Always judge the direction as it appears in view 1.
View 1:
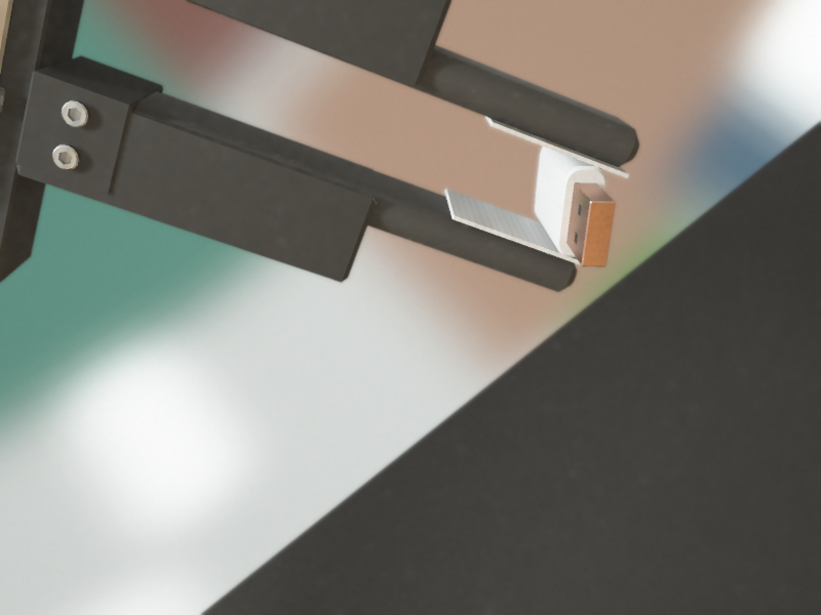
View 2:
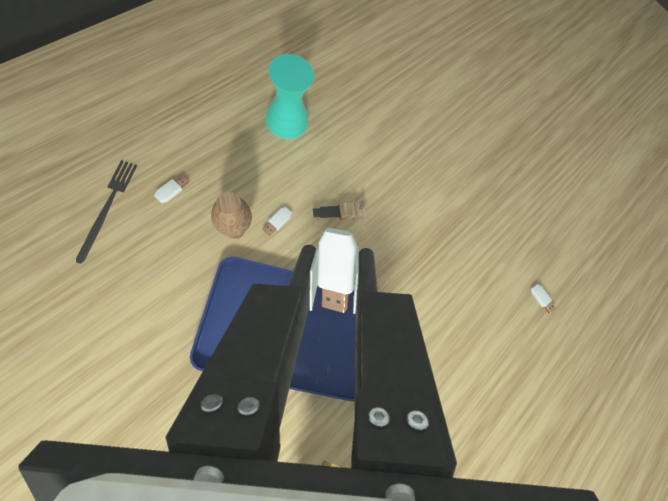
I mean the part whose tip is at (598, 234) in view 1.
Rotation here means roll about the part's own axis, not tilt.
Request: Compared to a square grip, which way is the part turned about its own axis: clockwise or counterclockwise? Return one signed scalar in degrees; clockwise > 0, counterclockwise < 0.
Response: -18.5
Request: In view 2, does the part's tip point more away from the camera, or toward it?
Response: away
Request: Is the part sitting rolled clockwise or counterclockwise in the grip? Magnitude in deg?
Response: 18.5° counterclockwise
